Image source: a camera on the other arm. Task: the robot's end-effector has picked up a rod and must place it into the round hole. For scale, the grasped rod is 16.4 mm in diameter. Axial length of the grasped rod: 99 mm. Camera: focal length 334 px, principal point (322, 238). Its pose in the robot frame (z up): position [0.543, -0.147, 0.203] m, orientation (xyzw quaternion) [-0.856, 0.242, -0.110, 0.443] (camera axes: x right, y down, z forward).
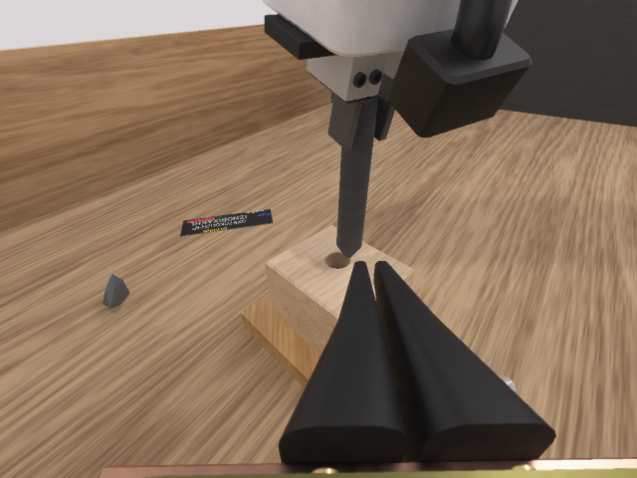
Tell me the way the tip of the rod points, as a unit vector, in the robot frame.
[-0.02, 0.04, -1.00]
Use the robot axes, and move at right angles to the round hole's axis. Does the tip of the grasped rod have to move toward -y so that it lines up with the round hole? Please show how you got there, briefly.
Move to the right ≈ -6.9 mm, along [0.83, -0.56, 0.00]
Move away from the viewer ≈ 2.0 mm, along [0.56, 0.83, 0.00]
y: -6.9 × -0.56 + 2.0 × 0.83 = 5.5 mm
=> no
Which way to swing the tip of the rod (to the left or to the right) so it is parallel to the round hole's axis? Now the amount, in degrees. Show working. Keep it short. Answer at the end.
Tip at (348, 255)
50 mm back along its center line: (353, 188)
If it were straight, that would be at (349, 187)
The difference has a component of 3.9 px to the right
At about 1.76 px/mm, that's 3.9 / 1.76 = 2.2 mm
Its upper end leans asin(2.2 / 50) = 3° that way, so its tip points to the left
=> 3° right
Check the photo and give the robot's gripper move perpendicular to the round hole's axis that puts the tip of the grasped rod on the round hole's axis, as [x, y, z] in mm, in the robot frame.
[-4.6, 5.5, 0.0]
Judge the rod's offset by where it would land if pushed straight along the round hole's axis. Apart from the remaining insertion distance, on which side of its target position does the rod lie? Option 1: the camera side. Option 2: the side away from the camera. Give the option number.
1
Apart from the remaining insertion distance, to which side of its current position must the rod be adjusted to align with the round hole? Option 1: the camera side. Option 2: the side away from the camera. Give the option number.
2
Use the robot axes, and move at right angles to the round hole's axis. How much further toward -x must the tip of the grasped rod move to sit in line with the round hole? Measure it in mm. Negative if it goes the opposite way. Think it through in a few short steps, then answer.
Move to the right ≈ -6.9 mm, along [0.83, -0.56, 0.00]
Move away from the viewer ≈ 2.0 mm, along [0.56, 0.83, 0.00]
x: -6.9 × 0.83 + 2.0 × 0.56 = -4.6 mm
=> 4.6
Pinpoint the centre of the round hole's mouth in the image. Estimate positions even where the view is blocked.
(337, 259)
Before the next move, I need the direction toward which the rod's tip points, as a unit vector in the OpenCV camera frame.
[-0.02, 0.80, 0.60]
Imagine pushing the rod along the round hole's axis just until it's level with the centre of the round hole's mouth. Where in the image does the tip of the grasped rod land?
(348, 261)
